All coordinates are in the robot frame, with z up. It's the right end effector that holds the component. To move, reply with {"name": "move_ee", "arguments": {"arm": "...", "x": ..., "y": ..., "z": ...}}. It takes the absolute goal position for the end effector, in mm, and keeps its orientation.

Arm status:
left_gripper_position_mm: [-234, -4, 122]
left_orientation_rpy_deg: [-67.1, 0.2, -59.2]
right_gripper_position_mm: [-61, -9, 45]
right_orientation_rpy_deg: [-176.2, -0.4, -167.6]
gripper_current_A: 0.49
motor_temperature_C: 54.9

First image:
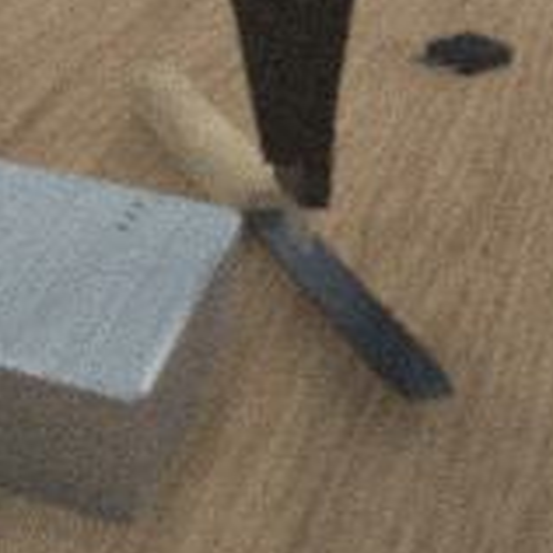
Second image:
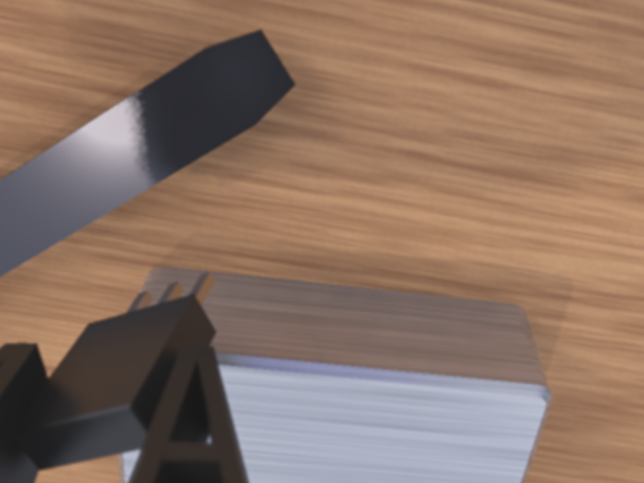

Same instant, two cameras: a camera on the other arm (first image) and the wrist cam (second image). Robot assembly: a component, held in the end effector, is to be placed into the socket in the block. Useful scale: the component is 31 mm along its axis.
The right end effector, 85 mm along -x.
{"name": "move_ee", "arguments": {"arm": "right", "x": -146, "y": -9, "z": 45}}
